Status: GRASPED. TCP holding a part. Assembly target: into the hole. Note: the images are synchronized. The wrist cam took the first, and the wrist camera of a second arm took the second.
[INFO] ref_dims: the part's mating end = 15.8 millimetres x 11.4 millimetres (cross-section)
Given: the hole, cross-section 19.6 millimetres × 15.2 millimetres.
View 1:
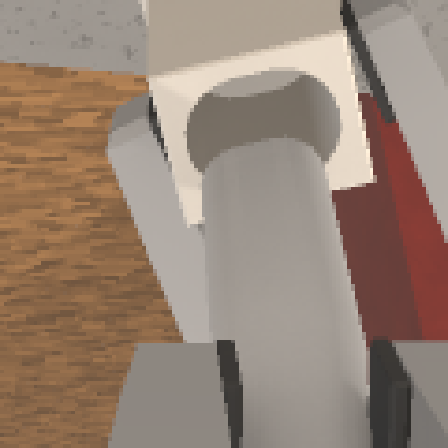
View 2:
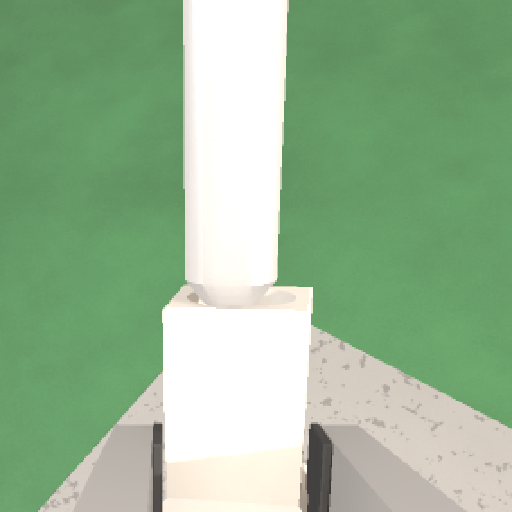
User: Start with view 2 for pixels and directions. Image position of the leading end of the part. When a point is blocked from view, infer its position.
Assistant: [230, 302]
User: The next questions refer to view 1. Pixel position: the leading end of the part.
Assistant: [261, 172]
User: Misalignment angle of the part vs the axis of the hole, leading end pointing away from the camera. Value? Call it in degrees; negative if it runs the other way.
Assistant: 0
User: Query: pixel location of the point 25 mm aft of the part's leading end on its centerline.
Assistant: [273, 255]
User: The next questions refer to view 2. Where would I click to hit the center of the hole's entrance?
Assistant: [241, 296]
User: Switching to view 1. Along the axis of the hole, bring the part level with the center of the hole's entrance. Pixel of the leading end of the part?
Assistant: [261, 172]
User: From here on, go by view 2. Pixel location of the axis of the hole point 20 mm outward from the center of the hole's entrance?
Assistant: [243, 178]
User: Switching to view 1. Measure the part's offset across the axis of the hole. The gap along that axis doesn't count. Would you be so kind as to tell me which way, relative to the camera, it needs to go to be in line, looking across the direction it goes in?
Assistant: Toward the camera
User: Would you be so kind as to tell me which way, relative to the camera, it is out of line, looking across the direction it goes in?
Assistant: Away from the camera
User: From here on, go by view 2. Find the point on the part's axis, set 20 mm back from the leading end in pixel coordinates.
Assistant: [232, 179]
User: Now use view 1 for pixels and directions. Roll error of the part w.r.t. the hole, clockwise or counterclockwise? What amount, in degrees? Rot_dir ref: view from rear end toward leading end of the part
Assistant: 0 degrees
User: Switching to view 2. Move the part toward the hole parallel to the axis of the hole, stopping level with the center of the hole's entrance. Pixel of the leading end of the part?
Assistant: [230, 302]
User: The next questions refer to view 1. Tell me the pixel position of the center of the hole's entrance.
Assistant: [263, 131]
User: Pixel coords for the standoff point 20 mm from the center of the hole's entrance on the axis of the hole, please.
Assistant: [272, 194]
